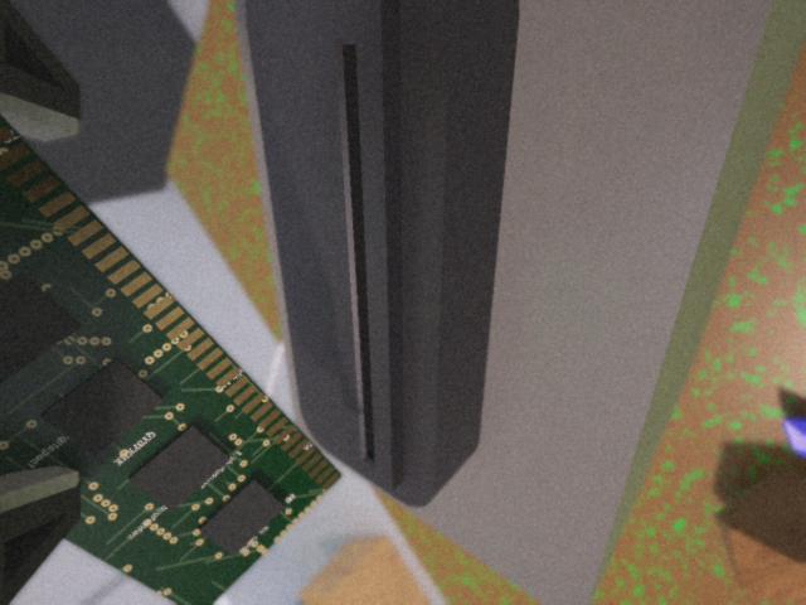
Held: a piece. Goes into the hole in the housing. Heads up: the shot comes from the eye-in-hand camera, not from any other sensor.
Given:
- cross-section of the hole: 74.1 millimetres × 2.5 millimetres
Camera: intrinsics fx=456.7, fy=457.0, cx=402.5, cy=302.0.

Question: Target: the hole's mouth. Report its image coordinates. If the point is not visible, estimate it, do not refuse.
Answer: [359, 299]
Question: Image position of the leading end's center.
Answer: [205, 330]
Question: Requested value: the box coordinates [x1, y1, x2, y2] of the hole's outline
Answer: [338, 49, 372, 462]
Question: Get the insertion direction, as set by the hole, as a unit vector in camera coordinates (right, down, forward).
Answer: [0.63, -0.36, 0.69]
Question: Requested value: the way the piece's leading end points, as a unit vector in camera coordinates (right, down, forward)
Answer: [0.72, -0.64, 0.28]
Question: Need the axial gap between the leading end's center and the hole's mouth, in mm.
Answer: 22.6
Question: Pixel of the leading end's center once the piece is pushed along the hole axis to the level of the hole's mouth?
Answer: [325, 278]
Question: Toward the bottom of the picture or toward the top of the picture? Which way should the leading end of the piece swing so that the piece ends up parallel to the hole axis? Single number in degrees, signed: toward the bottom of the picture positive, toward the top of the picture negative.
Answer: +14
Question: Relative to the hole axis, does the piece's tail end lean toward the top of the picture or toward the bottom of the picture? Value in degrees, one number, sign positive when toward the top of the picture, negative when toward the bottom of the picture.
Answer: -14
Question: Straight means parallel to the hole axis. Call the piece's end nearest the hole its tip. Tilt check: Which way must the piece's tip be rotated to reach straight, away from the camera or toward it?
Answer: The tip must be rotated 25° away from the camera.
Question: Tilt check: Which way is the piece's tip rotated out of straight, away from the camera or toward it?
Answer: The tip is rotated 25° toward the camera.
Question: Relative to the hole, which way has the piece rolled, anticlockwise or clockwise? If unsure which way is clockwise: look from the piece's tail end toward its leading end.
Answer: Anticlockwise
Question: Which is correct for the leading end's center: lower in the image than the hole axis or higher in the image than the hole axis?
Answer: Higher
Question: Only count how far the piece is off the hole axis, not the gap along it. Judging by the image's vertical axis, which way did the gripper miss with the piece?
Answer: Up
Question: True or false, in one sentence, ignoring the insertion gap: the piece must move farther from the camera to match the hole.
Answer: False, it must not move farther from the camera.
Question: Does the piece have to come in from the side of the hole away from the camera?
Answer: Yes
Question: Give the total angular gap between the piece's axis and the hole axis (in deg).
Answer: 29
